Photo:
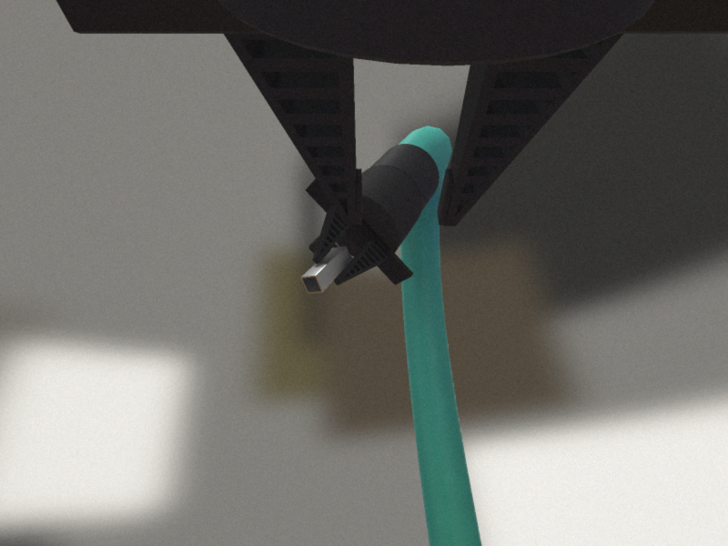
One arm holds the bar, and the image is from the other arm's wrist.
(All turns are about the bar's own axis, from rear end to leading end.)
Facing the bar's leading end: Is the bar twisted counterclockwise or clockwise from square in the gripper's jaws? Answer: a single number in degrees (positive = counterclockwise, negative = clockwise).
-25
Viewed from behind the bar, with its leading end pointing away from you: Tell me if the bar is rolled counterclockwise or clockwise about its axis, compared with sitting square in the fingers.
Counterclockwise
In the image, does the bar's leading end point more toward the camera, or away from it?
Toward
